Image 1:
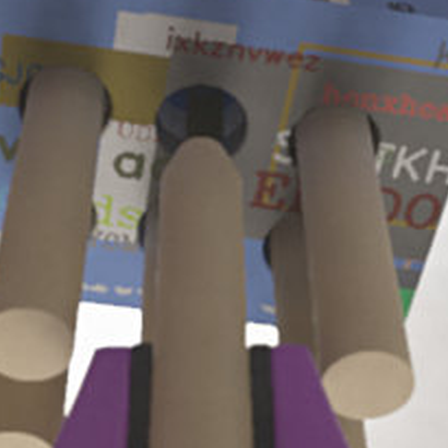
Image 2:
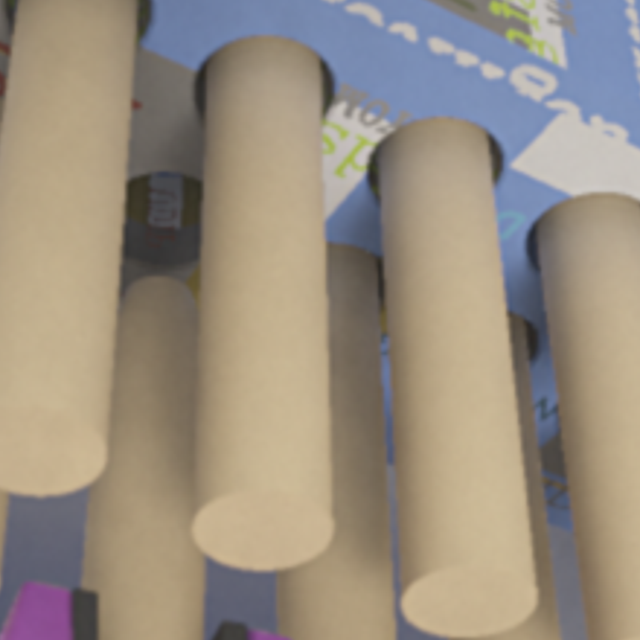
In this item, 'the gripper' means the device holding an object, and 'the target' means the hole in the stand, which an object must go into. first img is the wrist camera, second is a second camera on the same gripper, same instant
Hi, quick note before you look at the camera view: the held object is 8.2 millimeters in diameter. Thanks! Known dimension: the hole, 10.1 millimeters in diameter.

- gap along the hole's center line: 7 mm
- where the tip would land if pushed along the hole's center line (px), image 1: (201, 120)
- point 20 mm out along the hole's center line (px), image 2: (155, 425)
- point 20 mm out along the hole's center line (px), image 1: (200, 238)
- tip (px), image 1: (201, 158)
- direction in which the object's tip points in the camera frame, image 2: [0.04, -0.81, 0.59]
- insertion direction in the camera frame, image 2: [0.04, -0.81, 0.59]
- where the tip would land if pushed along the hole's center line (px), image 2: (162, 229)
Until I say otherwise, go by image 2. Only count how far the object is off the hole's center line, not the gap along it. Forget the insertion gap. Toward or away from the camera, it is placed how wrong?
Too far away from the camera
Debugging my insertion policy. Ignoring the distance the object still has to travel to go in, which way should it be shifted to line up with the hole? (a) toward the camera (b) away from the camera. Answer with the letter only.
a
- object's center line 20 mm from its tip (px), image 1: (201, 280)
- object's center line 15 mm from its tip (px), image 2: (149, 458)
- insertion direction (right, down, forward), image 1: [0.00, -0.62, 0.78]
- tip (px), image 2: (158, 299)
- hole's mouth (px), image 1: (200, 126)
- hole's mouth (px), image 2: (165, 223)
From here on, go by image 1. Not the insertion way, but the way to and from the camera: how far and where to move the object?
1 mm farther from the camera
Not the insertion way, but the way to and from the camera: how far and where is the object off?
1 mm too close to the camera
